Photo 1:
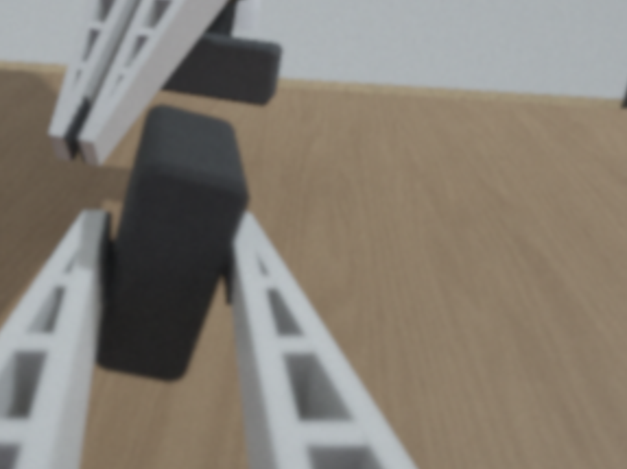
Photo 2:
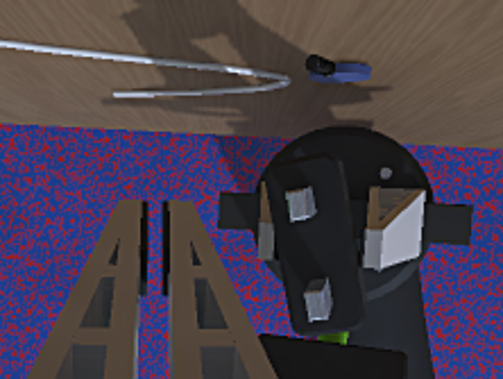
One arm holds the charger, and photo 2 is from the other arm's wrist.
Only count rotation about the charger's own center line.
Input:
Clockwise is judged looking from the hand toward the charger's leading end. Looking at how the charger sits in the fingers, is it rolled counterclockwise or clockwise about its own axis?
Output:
Clockwise
